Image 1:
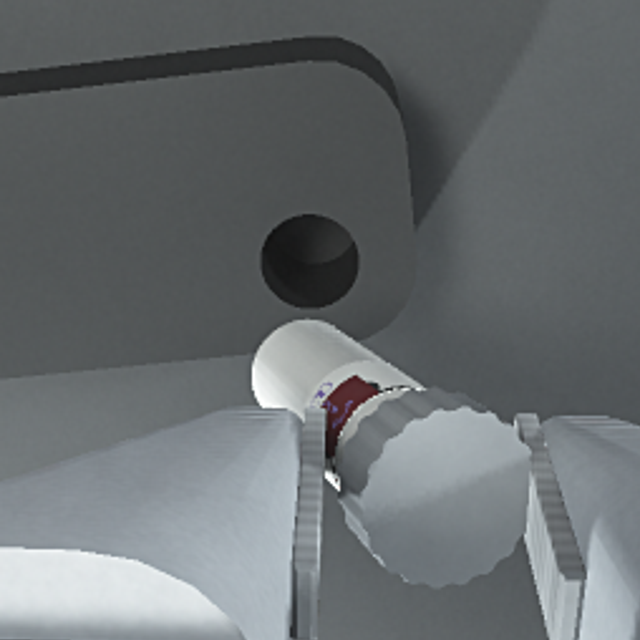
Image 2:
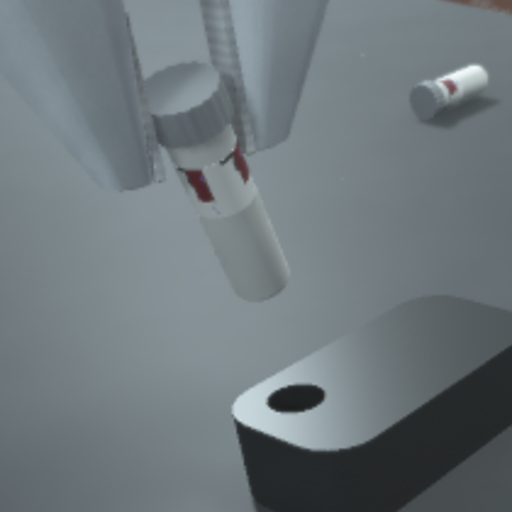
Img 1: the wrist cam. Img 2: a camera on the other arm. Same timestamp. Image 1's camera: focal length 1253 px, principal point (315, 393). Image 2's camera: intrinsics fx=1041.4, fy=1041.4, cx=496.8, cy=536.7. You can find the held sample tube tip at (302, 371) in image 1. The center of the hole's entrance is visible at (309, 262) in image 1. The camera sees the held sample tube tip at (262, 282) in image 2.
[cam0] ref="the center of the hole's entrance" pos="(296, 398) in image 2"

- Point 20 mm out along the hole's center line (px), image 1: (304, 316)
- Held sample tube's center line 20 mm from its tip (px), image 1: (358, 419)
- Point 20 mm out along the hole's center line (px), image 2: (280, 311)
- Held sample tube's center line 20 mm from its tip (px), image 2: (227, 201)
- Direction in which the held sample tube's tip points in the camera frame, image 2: [0.14, 0.55, 0.82]
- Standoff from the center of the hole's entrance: 25 mm
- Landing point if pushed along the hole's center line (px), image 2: (283, 391)
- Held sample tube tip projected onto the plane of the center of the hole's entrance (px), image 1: (309, 295)

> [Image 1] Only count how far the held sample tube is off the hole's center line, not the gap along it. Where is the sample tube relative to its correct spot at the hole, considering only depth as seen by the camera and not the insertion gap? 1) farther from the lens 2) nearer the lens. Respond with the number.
1

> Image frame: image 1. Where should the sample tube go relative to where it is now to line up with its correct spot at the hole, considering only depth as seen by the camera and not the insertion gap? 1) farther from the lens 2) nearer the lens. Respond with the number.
2

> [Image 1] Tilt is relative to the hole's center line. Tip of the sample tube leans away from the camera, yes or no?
Yes

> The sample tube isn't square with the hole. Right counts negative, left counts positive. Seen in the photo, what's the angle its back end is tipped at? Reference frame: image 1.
-17°

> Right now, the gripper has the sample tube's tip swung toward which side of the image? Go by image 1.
Left
